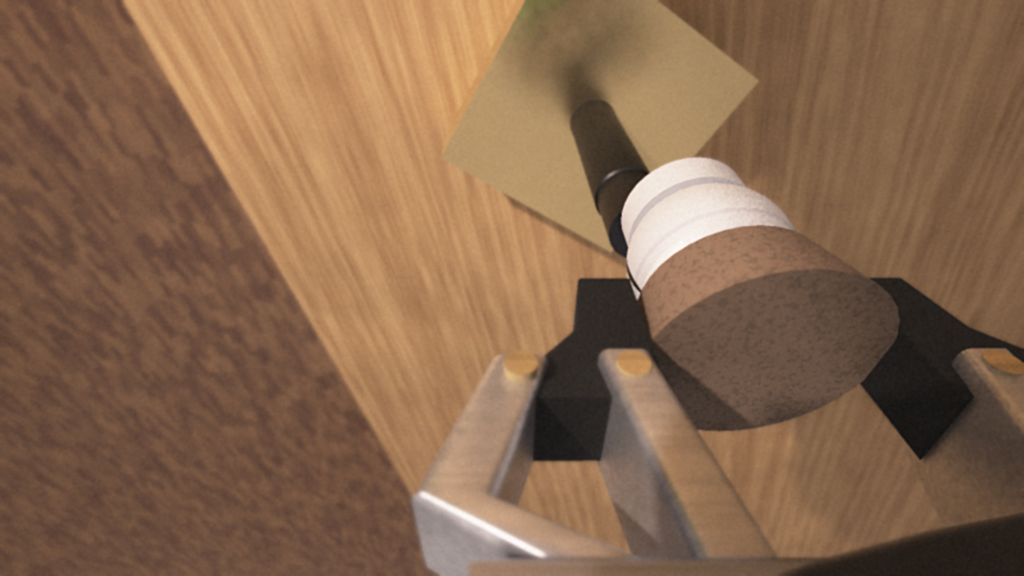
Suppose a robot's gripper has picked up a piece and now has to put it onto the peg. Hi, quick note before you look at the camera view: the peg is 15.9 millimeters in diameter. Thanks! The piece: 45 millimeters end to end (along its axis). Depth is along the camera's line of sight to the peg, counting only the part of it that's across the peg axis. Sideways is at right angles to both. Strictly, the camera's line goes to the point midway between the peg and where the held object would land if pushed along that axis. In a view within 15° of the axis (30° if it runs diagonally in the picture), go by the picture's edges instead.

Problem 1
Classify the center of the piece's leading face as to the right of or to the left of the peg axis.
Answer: right
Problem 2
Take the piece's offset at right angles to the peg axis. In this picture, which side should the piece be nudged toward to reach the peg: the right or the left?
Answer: It should be nudged toward the left.
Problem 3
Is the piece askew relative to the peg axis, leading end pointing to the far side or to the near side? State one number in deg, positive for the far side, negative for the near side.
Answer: -5.4
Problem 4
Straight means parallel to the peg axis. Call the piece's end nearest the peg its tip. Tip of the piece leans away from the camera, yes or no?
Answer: No
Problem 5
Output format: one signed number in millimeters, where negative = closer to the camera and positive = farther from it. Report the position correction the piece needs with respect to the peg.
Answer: 1.0
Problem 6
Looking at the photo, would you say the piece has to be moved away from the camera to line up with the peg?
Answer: Yes
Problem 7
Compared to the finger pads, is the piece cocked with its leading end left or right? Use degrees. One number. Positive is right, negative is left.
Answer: -1.3
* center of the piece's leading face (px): [681, 211]
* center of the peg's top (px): [641, 232]
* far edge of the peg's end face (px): [654, 255]
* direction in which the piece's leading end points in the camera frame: [-0.03, -0.67, 0.75]
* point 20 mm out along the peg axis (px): [662, 279]
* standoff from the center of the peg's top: 1.5 mm
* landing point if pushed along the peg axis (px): [679, 208]
